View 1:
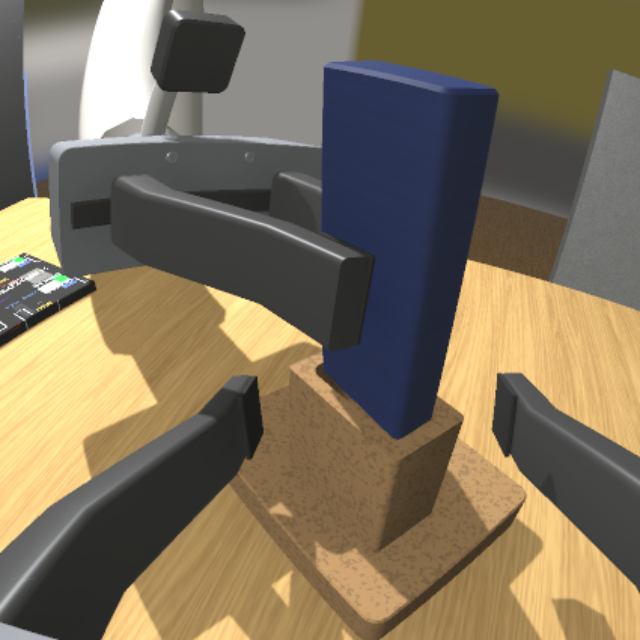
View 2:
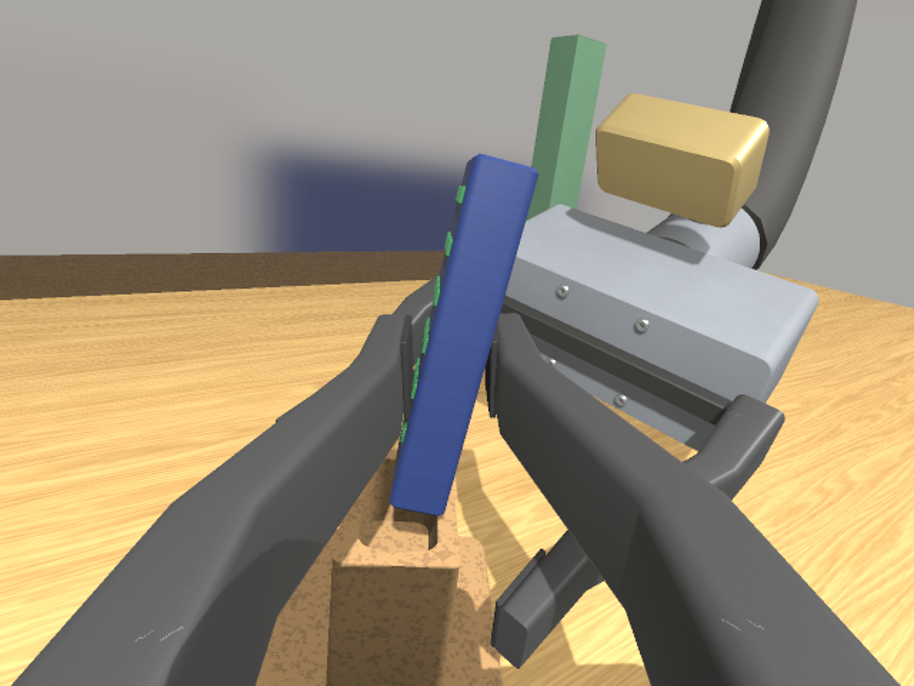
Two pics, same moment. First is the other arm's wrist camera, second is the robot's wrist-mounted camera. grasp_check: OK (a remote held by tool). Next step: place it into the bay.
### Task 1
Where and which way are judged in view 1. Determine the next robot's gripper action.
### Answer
Tilt the remote's top 3 degrees right and 8 degrees to the far side, pivoting on its tip. Move the remote 6 mm to the far side. Then guide it straight in.
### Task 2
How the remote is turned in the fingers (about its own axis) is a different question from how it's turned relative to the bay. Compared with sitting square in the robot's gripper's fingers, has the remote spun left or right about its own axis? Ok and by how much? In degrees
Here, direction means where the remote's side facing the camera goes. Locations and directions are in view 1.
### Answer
right, 1 degree
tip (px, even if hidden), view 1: (375, 393)
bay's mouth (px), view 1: (374, 390)
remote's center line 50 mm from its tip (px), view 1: (389, 236)
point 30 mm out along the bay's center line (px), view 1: (387, 303)
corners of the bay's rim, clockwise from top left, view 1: (309, 368), (356, 349), (443, 414), (396, 442)
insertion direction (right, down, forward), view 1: [-0.13, 0.76, 0.63]
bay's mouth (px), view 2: (401, 499)
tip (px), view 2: (418, 478)
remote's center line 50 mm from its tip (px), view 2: (462, 308)
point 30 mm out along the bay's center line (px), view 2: (411, 400)
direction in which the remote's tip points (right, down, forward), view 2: [-0.24, 0.93, 0.26]
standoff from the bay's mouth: 4 mm
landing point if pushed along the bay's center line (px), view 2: (417, 490)
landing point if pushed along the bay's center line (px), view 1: (373, 403)
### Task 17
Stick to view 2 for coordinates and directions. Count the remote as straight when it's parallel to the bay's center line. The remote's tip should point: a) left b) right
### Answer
b
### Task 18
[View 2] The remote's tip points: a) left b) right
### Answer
a
